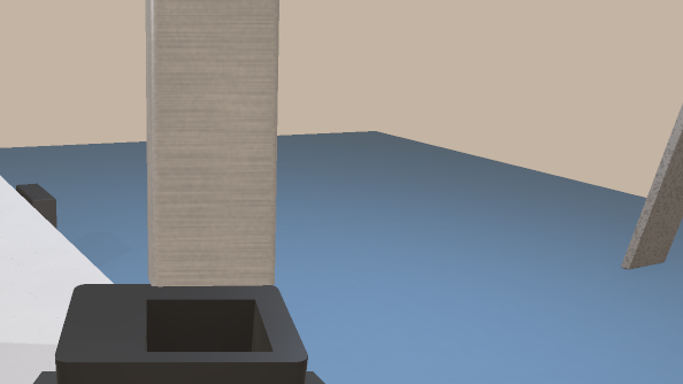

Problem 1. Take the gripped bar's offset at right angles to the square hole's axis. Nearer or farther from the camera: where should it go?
farther
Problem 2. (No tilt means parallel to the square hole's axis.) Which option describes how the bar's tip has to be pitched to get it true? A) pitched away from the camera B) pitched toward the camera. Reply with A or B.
A
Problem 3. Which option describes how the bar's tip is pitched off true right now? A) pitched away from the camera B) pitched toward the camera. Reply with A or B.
B
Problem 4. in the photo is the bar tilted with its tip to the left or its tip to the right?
right
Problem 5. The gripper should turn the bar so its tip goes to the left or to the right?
So the tip goes to the left.
